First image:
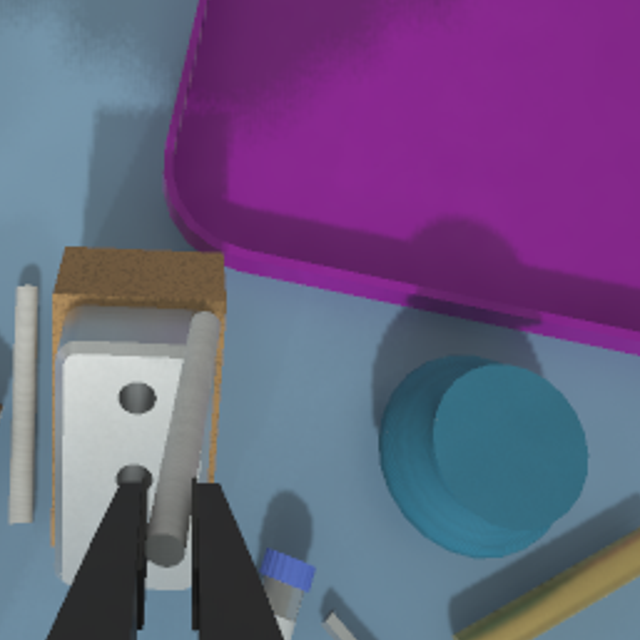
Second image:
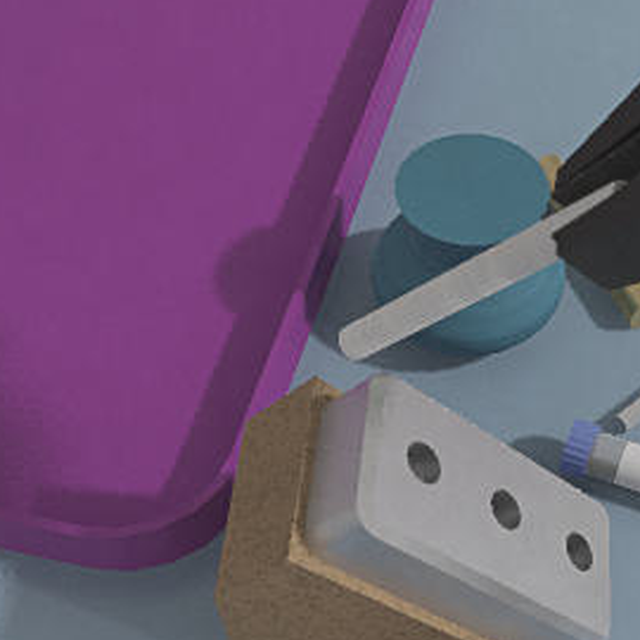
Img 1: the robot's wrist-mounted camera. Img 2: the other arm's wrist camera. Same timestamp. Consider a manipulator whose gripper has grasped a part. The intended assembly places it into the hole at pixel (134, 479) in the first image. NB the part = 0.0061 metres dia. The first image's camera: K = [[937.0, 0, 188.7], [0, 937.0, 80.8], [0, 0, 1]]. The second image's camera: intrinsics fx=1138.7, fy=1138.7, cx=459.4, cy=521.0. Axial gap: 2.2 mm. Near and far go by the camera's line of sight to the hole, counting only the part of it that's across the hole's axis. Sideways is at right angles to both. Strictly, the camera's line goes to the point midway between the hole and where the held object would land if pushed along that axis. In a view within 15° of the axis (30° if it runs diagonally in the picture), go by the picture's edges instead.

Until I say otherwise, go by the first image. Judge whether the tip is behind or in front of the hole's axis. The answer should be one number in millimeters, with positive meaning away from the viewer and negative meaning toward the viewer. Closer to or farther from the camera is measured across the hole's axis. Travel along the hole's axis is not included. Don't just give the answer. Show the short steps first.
The first image: tip at [205, 324], hole at [134, 479]
The second image: tip at [352, 343], hole at [506, 509]
Let g be the gap along the axis, d the offset away from the first image's camera, and s the offset to the right in the first image
s ≈ 14.1 mm
In the first image it looks -29.9 mm out along the axis: 0.66 g + 0.75 d - 0.04 s = -29.9
In the second image it looks -36.9 mm across the axis (down is positive): 0.63 d - 0.78 s = -36.9
Solving: g = 2.3 mm, d = -41.1 mm
Final answer: -41.1

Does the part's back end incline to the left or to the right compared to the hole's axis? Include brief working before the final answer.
Tip at [205, 324]
50 mm back along its center line: [172, 503]
If it were straight, that would be at [211, 506]
The difference has a component of 38.6 px to the left
At about 6.5 px/mm, that's 38.6 / 6.5 = 5.9 mm
Its back end leans asin(5.9 / 50) = 7° that way, so its tip points to the right
Final answer: left

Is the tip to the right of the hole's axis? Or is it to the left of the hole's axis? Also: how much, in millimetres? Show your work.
Tip at [205, 324], hole at [134, 479]
Gap along the axis ≈ 2.2 mm
Pushed straight in, it lands at [205, 318]
Its miss has a component of 66.3 px to the right
Scale that way ≈ 4.69 px/mm
Offset = 66.3 / 4.69 = 14.1 mm
Final answer: 14.1 mm right
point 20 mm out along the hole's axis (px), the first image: [128, 551]
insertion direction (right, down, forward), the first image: [0.00, -0.31, 0.95]
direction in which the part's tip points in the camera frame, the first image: [0.12, -0.31, 0.94]
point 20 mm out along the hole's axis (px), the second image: [588, 472]
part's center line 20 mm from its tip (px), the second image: [431, 302]
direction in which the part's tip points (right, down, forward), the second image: [-0.69, 0.22, 0.69]
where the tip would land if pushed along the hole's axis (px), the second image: [344, 348]

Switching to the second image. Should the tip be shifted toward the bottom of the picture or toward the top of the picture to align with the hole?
down

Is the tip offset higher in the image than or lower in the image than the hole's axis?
higher

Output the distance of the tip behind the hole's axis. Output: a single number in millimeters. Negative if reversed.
-18.6

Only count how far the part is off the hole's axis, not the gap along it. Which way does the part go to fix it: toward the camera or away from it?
Away from the camera, 18.6 mm.
